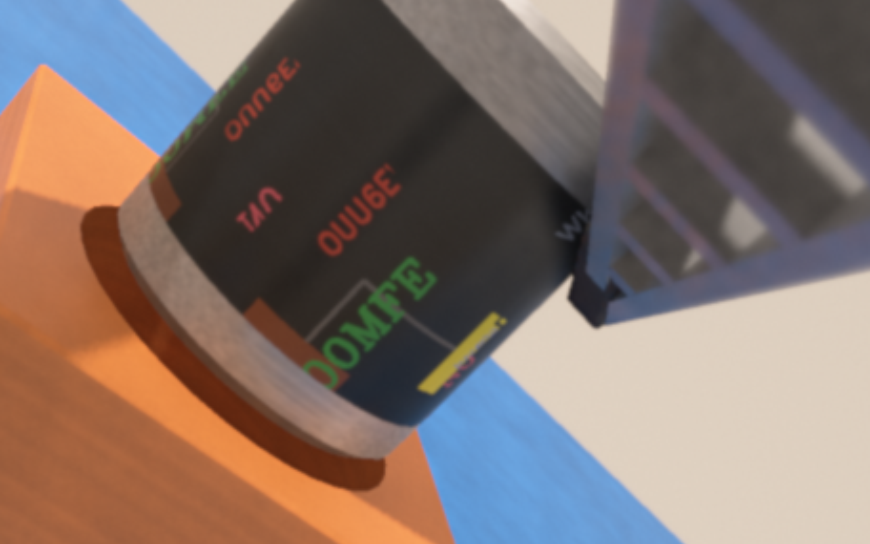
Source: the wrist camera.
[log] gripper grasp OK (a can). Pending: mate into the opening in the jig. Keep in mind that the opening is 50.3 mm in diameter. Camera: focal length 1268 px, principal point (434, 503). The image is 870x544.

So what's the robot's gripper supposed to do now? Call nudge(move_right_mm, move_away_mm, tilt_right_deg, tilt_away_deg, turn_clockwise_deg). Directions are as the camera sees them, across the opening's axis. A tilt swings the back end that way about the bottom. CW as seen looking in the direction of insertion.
nudge(-0.3, -0.9, 0, 0, 0)
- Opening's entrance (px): (243, 345)
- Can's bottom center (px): (254, 336)
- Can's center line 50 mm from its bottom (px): (530, 41)
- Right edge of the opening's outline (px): (384, 476)
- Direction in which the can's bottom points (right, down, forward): [-0.69, 0.66, 0.29]
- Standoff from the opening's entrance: 1.7 mm
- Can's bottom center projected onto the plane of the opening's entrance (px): (246, 345)
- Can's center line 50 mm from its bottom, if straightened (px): (530, 41)
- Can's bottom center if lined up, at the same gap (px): (251, 336)
